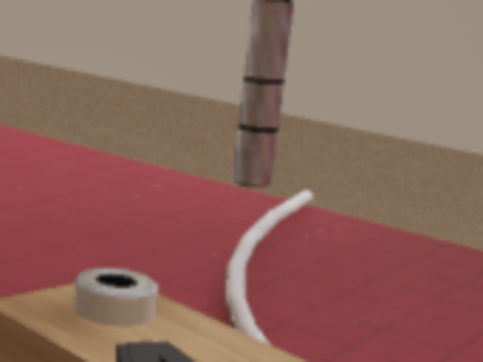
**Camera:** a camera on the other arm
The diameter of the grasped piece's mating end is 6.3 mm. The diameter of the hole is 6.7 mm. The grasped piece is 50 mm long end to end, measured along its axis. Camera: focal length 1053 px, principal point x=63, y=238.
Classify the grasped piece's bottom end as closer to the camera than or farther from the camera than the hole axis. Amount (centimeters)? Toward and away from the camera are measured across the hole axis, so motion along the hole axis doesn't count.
Farther, 1.42 cm

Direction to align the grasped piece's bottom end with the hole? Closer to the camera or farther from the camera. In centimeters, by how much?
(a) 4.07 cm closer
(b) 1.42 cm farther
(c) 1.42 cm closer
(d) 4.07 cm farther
c

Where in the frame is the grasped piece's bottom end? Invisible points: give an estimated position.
x=251, y=185

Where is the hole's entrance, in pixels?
x=116, y=281

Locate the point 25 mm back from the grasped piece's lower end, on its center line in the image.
x=270, y=27

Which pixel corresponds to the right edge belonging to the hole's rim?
x=138, y=283

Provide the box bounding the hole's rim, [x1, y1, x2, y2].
[95, 273, 138, 288]

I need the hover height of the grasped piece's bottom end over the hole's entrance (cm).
1.41 cm

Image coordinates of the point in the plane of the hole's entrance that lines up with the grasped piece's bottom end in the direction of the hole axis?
x=239, y=268
